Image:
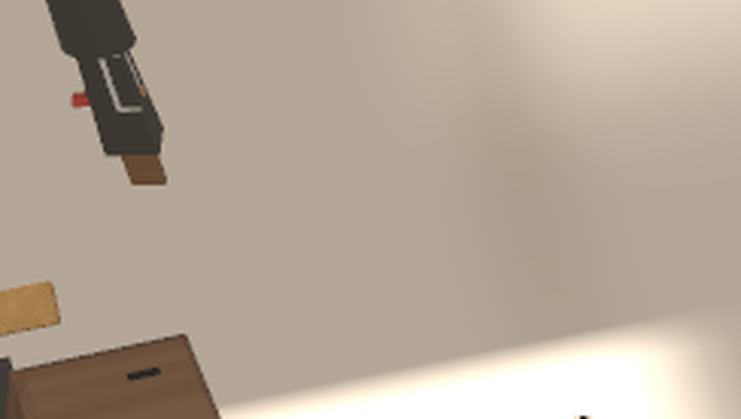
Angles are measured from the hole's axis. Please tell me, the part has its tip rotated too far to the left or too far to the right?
Too far to the right.
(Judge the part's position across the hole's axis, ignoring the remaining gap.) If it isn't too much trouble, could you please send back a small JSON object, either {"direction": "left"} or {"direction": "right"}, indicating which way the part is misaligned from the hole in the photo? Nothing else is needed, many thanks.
{"direction": "left"}
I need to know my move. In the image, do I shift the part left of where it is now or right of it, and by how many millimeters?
Right of it, 3.7 mm
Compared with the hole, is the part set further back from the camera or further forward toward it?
Further back
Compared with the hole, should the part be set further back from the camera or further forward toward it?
Further forward
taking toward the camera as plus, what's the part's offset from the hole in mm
-7.1 mm
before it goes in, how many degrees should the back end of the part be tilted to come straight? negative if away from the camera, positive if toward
-7.1°
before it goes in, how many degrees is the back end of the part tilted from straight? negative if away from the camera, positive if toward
+7.1°
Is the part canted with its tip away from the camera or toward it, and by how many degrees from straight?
Tip away from the camera, 7.1°
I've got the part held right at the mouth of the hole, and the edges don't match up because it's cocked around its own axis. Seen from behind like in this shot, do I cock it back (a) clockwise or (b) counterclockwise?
b
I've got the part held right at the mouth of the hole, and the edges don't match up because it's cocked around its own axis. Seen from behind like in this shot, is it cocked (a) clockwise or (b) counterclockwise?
a
